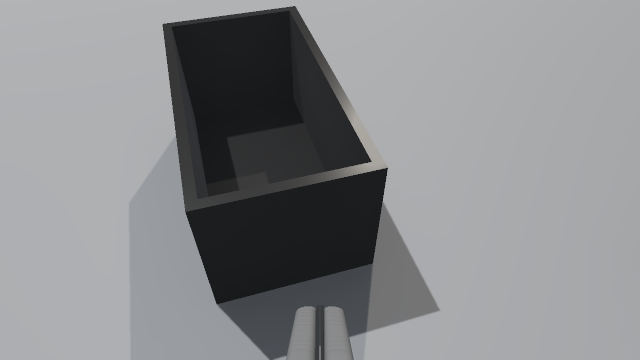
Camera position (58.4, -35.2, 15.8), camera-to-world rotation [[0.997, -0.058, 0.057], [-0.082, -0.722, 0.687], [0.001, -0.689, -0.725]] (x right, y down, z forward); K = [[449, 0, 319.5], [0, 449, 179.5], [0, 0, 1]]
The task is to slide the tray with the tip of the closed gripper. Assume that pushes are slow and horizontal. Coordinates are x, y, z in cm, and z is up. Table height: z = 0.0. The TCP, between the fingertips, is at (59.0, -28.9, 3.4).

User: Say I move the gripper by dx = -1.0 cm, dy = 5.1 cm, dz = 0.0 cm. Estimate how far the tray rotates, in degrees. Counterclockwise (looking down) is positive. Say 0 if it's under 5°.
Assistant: 0

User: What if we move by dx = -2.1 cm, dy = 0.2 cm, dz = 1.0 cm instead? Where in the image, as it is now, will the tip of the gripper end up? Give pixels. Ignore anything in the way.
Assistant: (246, 295)

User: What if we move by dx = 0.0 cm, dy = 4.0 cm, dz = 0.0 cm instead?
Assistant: (310, 210)

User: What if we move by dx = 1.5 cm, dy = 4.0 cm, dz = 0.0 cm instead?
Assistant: (351, 208)

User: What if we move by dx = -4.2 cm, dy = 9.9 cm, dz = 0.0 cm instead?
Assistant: (208, 114)

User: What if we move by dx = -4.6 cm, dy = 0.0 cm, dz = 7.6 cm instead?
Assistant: (52, 122)

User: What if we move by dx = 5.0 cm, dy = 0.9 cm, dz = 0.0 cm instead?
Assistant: (474, 275)

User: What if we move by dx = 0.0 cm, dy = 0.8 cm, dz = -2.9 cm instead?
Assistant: (318, 330)
